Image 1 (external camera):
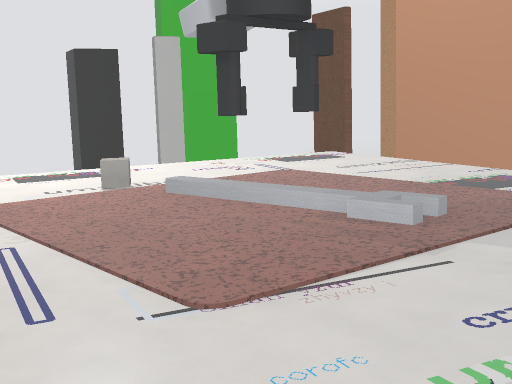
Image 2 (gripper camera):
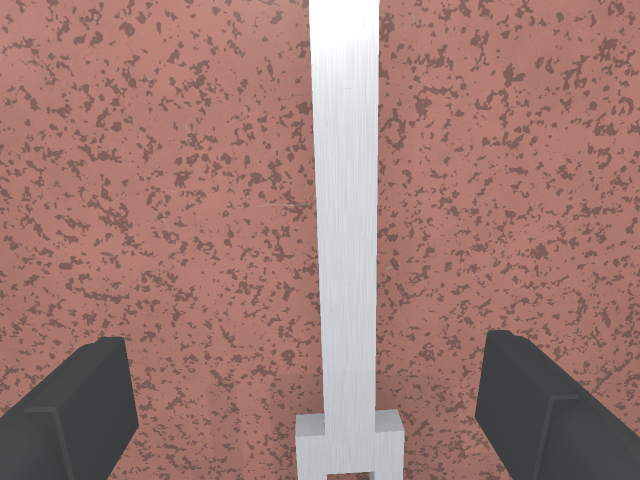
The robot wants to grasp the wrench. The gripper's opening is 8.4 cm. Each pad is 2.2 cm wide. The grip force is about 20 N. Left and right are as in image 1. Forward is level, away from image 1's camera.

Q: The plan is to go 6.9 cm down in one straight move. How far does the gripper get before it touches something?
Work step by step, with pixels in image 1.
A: Path of the gripper's tip: [271, 113] to [273, 193]
Height above the table: 8.0 cm to 1.1 cm
Nothing is in the way.
Answer: All the way
